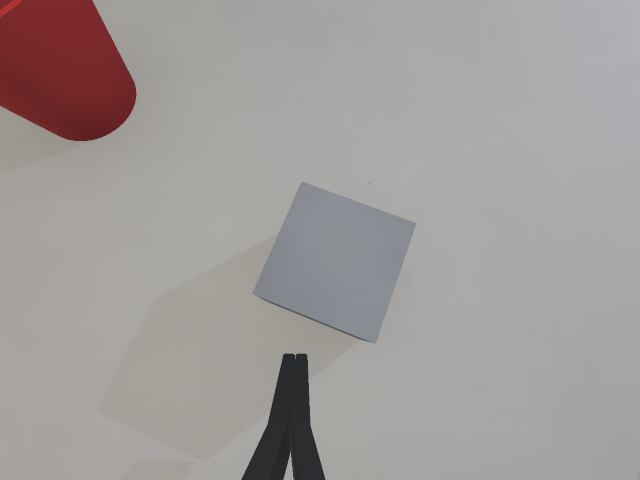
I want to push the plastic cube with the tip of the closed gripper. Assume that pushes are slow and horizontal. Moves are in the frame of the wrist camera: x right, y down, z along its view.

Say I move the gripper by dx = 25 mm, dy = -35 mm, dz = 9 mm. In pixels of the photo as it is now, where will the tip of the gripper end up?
[356, 278]

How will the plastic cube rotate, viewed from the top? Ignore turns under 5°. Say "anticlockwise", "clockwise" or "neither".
anticlockwise

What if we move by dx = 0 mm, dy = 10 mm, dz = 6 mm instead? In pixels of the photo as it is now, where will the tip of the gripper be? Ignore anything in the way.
[296, 388]
